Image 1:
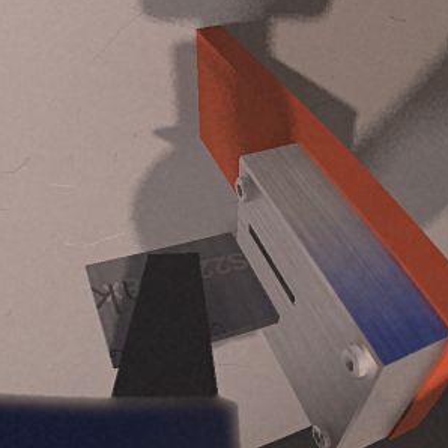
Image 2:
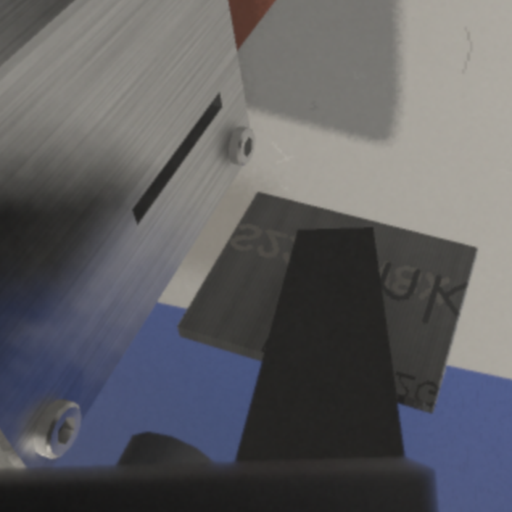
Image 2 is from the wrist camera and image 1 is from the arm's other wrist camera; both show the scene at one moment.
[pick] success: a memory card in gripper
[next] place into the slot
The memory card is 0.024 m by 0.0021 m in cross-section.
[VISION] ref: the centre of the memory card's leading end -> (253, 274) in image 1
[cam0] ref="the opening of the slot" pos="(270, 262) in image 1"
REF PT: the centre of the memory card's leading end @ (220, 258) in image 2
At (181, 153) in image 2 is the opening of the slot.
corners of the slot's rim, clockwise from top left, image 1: (248, 222), (295, 297), (293, 305), (248, 231)
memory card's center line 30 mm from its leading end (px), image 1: (107, 311)
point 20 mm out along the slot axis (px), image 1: (187, 286)
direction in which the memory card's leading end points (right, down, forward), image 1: [0.94, -0.20, 0.26]
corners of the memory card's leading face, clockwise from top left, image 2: (256, 191), (257, 201), (178, 336), (175, 326)
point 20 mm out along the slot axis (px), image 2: (320, 180)
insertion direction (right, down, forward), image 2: [-0.95, -0.17, 0.25]
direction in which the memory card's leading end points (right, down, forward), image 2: [-0.95, -0.22, 0.22]
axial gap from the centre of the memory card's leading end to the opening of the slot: 8.5 mm
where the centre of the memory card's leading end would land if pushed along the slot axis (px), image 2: (163, 244)
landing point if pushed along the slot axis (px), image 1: (291, 262)
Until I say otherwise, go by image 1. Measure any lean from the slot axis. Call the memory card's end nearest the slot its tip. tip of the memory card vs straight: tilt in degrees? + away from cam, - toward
+3°
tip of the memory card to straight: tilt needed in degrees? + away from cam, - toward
-3°
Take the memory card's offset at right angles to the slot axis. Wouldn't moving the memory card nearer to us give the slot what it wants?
No
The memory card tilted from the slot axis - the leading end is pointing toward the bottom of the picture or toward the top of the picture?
down
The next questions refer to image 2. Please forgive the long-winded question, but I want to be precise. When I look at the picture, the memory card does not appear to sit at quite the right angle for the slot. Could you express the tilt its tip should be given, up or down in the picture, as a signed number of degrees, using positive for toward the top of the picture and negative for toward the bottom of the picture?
-2°
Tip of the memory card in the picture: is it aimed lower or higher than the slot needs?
higher
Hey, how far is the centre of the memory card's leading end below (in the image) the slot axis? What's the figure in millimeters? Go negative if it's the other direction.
12.5
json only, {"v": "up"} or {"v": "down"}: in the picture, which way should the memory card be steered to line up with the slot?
{"v": "up"}
